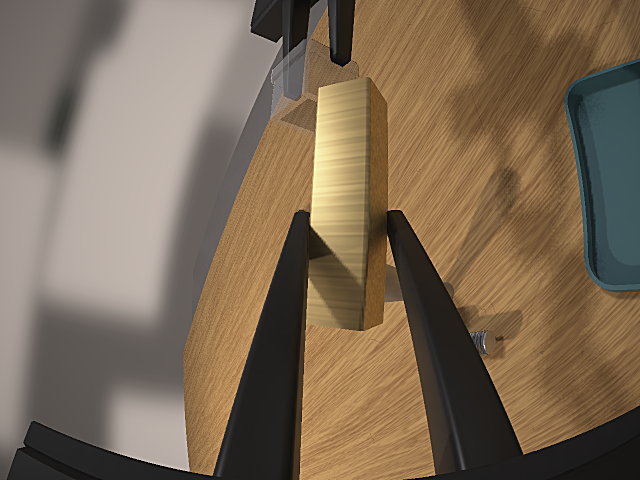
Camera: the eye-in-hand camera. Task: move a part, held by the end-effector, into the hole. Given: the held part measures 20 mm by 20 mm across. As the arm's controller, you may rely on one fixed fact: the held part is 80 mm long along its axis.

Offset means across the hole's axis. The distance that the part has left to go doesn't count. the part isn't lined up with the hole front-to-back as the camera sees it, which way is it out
forward, toward the camera

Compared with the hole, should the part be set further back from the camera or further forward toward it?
Further back

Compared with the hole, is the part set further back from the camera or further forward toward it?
Further forward

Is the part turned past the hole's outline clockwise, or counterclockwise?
clockwise

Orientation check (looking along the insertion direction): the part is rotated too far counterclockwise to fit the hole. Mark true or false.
False

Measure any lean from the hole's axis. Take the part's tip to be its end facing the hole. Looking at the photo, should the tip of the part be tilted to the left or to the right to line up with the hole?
To the left.

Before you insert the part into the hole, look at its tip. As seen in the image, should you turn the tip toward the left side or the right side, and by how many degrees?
The left side, 2 degrees

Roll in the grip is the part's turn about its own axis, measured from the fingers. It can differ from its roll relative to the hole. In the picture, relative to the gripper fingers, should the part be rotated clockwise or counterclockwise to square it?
It should be rotated clockwise.

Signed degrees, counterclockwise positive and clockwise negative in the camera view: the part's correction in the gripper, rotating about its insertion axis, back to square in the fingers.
-27°

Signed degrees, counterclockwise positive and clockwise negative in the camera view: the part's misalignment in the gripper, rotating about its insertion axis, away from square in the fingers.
27°

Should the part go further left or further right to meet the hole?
left

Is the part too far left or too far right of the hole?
right

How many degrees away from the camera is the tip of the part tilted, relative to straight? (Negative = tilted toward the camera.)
-3°

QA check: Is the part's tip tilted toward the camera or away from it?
The tip is tilted 3° toward the camera.

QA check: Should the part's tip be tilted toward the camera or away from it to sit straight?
The tip should be tilted 3° away from the camera.
